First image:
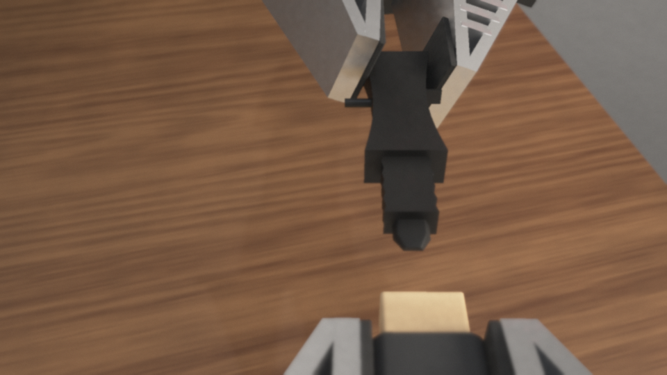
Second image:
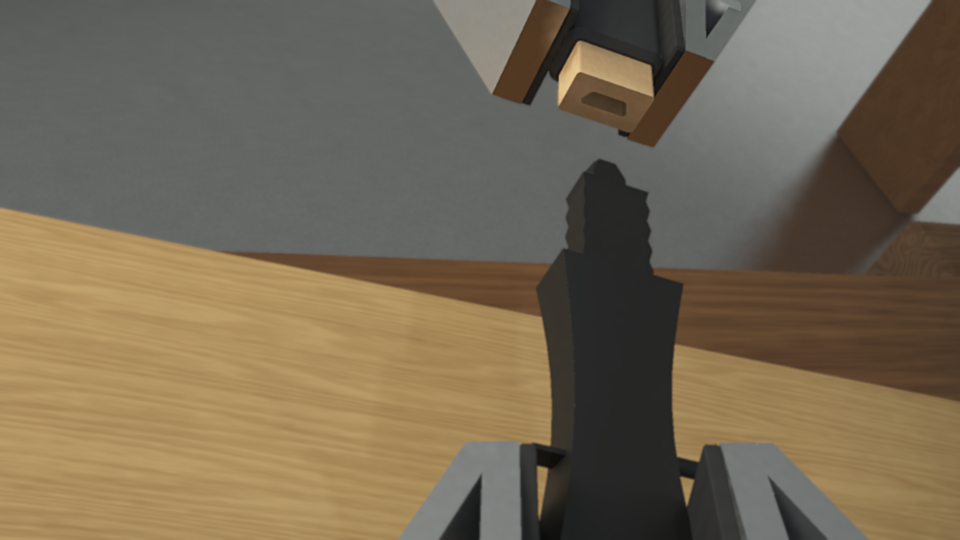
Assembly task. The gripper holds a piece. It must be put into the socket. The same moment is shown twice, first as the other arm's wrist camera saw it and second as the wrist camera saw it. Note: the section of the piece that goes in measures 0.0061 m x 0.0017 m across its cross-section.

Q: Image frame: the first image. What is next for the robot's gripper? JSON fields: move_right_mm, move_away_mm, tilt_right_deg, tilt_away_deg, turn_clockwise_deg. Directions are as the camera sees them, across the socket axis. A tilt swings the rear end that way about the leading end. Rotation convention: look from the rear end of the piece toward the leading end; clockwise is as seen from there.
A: {"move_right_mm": 0.0, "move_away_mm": -0.3, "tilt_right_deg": 0, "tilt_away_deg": 0, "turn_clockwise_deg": 0}
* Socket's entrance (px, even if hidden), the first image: (419, 307)
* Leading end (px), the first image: (413, 249)
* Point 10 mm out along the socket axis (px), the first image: (414, 254)
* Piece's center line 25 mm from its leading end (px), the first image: (403, 149)
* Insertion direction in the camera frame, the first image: [-0.01, 0.67, -0.74]
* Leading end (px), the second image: (606, 163)
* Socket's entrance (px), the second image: (605, 103)
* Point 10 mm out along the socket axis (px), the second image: (607, 154)
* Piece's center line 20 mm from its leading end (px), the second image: (608, 285)
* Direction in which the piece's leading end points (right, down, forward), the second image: [0.07, -0.78, 0.62]
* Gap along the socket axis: 11.4 mm
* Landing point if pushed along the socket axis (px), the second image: (604, 104)
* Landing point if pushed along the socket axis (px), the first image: (419, 309)
